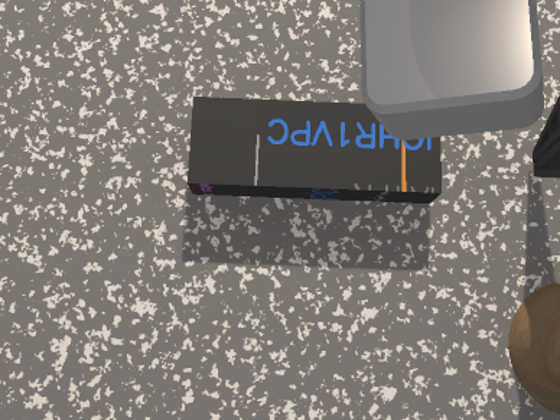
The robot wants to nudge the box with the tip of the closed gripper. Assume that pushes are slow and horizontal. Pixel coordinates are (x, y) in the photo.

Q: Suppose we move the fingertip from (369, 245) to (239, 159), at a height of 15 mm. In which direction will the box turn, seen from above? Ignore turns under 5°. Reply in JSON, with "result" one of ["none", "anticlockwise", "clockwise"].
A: {"result": "clockwise"}

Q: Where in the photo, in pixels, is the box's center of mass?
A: (314, 151)
